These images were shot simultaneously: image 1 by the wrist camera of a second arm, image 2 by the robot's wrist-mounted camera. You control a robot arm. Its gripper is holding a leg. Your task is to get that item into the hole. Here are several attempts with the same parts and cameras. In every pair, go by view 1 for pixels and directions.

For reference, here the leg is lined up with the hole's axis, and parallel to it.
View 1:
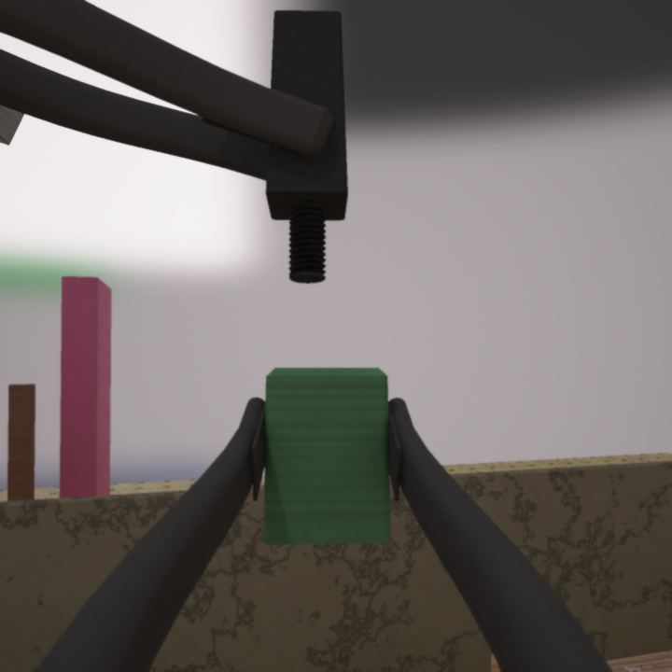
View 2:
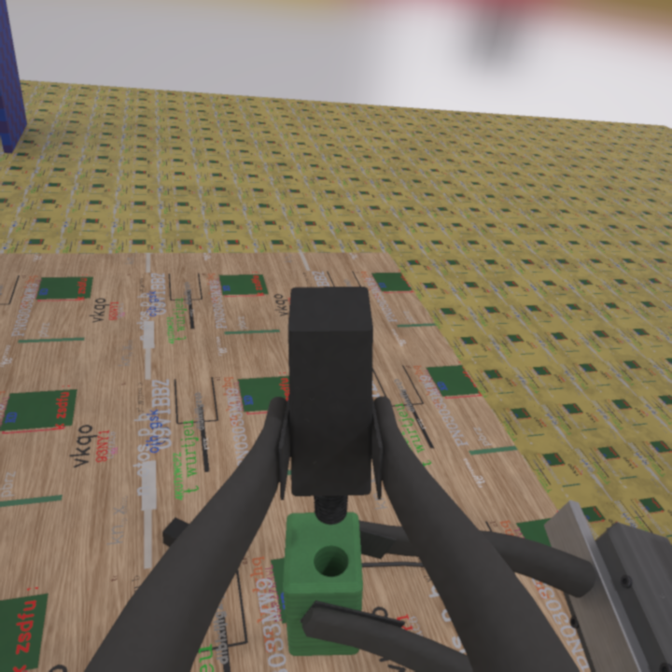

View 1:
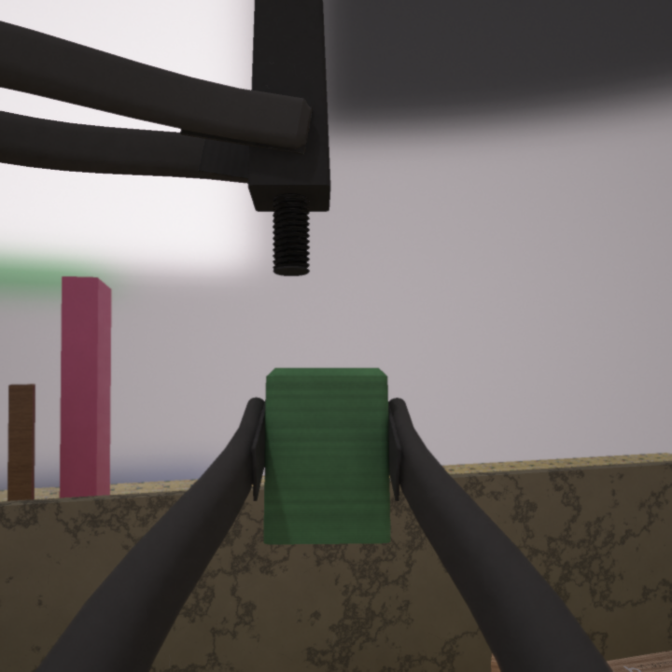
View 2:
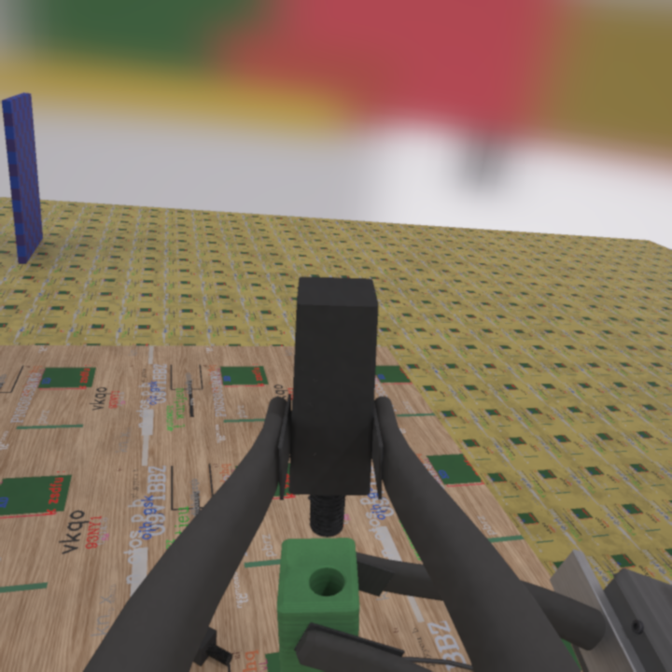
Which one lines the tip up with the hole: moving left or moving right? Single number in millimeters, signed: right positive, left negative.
4.2
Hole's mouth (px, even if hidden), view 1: [307, 370]
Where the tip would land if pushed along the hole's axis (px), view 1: [290, 370]
